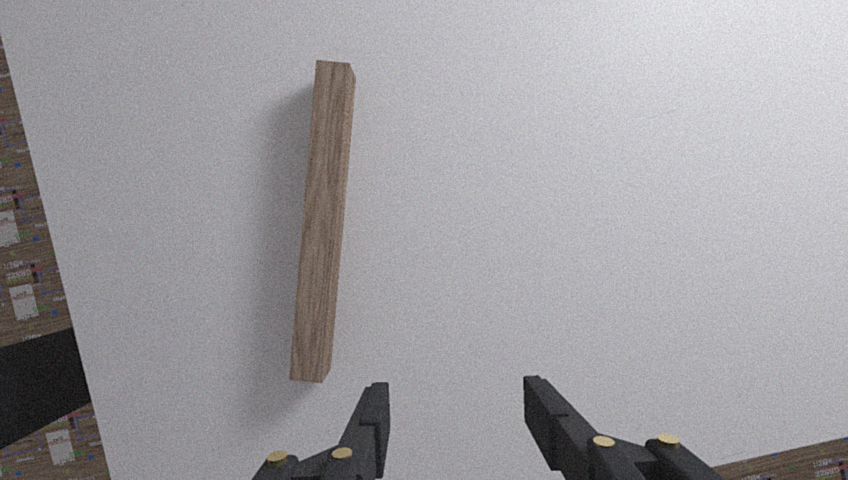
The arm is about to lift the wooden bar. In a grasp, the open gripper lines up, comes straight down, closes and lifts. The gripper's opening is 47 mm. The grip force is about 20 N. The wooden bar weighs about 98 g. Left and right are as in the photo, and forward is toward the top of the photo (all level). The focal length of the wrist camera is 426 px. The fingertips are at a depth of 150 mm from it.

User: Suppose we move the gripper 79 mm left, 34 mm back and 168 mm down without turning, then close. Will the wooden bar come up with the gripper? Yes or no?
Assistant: No
